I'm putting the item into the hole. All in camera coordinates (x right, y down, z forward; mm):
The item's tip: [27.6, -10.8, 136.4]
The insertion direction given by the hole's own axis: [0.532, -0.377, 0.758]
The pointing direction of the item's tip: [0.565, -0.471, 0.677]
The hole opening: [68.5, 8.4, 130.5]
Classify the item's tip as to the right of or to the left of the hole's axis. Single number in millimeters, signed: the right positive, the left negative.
-41.9

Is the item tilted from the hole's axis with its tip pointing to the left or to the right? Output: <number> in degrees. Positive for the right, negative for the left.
3

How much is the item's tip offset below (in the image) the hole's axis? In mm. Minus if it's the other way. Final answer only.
-14.5

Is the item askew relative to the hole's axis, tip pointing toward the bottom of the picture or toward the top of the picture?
Up
